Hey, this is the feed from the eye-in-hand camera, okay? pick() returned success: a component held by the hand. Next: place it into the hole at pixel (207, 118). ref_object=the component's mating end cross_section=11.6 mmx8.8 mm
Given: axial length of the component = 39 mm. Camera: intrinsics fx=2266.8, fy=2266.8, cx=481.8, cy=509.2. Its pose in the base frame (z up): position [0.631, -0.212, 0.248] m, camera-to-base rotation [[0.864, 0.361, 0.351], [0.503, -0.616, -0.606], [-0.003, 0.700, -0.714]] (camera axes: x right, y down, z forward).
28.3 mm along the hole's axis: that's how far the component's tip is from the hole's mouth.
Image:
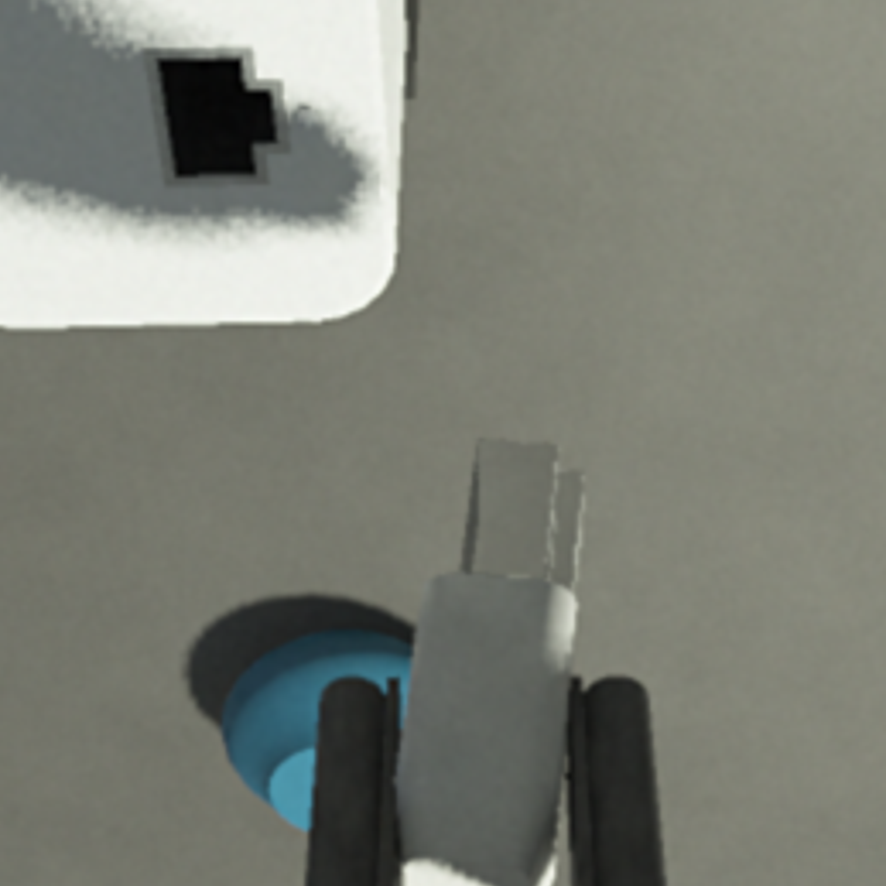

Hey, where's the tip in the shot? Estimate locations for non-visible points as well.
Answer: (517, 481)
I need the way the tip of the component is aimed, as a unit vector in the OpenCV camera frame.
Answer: [0.10, -0.81, 0.58]
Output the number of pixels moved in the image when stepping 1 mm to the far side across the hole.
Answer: 9.6
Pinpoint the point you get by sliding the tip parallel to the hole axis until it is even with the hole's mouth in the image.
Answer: (515, 269)
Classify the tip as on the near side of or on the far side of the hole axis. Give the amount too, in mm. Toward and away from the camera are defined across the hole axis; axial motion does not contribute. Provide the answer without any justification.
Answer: 14.1 mm to the far side
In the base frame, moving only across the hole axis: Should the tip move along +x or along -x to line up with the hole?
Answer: -x
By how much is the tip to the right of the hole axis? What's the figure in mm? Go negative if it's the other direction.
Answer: 28.3
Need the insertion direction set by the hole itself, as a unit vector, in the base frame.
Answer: [0.00, 0.00, -1.00]
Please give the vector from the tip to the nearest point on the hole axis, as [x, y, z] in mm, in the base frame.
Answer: [-31.6, 0.8, 0.0]
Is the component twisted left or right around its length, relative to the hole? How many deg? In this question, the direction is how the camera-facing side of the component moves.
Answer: 2° right
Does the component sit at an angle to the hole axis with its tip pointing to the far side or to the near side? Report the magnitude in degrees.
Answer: 11° to the near side
